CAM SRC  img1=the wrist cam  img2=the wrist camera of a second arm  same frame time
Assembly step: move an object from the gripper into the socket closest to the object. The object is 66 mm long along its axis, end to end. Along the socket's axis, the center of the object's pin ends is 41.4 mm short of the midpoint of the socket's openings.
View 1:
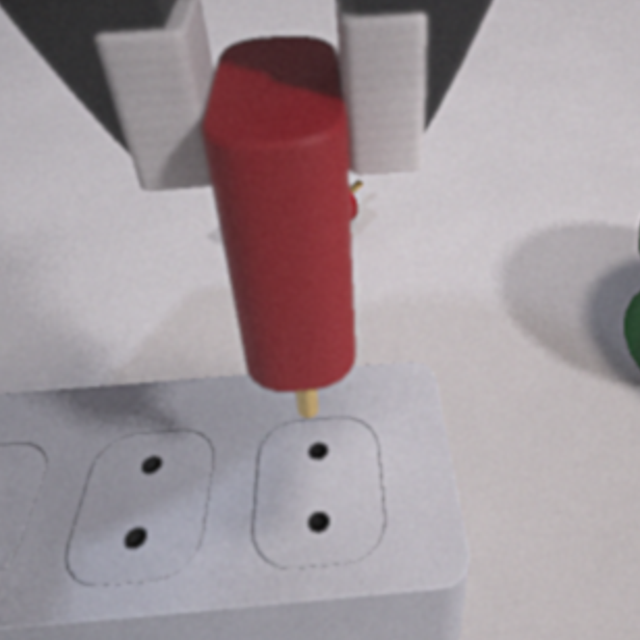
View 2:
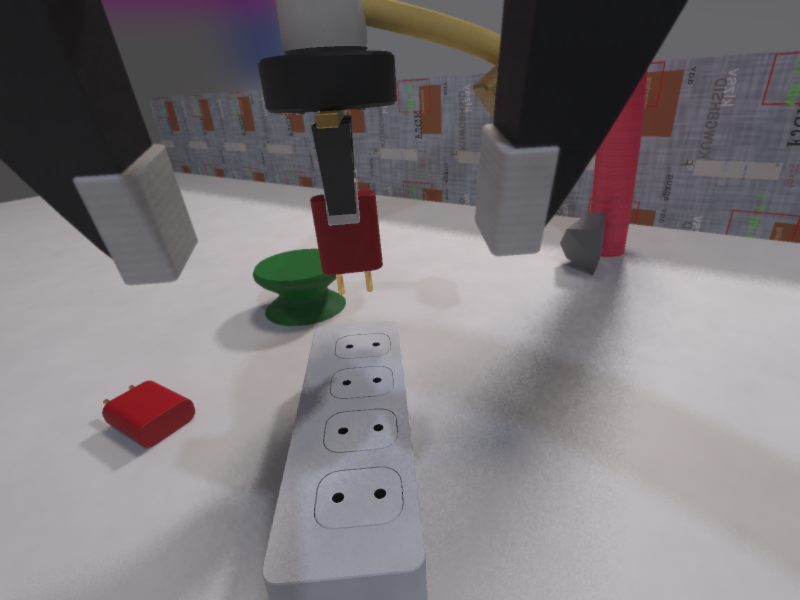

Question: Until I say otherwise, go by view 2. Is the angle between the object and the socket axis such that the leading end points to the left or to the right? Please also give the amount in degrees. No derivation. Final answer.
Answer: Right, 1°

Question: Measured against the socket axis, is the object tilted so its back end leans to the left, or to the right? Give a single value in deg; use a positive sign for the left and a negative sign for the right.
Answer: +1

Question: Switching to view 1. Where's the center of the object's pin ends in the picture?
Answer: x=307, y=373

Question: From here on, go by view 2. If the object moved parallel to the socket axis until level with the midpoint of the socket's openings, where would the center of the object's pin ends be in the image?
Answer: x=362, y=344

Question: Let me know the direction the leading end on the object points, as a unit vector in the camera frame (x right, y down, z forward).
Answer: [0.08, 0.90, 0.42]

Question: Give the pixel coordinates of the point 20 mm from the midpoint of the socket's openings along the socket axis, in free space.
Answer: x=360, y=320

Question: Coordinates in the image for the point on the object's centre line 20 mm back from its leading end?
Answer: x=352, y=264

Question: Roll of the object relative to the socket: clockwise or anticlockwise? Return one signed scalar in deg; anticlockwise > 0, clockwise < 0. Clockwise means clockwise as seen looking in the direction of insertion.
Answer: +1

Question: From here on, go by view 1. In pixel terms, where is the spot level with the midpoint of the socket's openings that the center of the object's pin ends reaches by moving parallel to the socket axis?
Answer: x=323, y=482

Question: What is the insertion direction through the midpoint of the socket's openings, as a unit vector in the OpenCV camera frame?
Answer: [0.03, 0.79, 0.61]

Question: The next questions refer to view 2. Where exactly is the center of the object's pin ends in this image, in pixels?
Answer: x=356, y=292

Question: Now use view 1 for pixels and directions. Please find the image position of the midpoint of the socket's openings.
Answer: x=318, y=484

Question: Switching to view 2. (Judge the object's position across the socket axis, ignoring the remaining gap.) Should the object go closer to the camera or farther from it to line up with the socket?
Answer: Closer

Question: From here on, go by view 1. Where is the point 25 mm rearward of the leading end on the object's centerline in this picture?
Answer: x=298, y=283

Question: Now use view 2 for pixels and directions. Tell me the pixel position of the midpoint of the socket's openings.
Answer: x=362, y=345

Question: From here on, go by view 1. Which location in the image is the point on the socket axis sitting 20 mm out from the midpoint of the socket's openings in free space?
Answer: x=311, y=437
